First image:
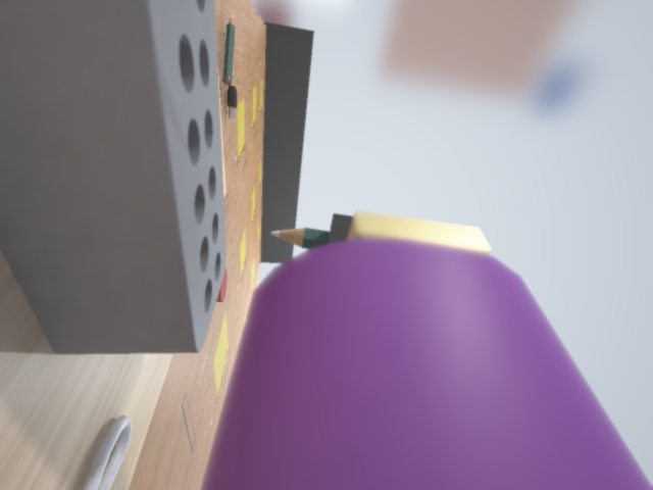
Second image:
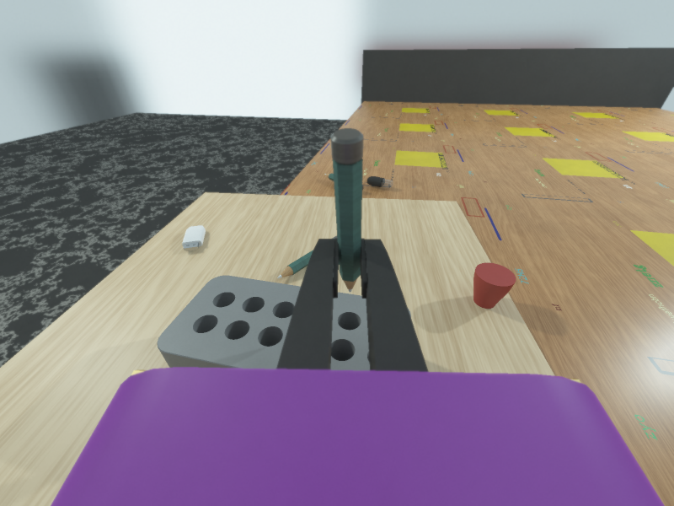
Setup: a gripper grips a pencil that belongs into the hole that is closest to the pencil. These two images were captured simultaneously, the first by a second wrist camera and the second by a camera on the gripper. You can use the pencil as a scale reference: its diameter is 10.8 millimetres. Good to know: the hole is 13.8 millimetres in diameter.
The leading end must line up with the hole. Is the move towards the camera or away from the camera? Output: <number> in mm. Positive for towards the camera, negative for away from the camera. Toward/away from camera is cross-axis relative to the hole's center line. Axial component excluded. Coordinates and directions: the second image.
-0.8
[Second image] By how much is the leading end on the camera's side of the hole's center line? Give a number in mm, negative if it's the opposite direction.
0.8
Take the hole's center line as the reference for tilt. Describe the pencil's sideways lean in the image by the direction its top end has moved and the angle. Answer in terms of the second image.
Left, 1.7°
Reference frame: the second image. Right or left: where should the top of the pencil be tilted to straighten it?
right
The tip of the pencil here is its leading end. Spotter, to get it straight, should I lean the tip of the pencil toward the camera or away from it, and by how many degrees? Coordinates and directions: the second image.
Toward the camera, 10.7°
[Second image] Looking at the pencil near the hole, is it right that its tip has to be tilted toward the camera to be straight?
Yes
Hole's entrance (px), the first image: (215, 228)
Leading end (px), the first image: (271, 232)
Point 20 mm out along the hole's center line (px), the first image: (262, 231)
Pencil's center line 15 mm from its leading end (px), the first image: (304, 238)
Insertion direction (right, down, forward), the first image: [-0.98, -0.05, -0.18]
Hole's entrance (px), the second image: (349, 320)
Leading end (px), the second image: (350, 291)
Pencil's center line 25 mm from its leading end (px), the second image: (349, 260)
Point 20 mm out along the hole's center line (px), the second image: (349, 295)
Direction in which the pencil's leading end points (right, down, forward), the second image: [0.05, 0.69, 0.72]
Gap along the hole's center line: 24.1 mm
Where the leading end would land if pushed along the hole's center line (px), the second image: (349, 321)
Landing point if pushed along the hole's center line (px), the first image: (215, 229)
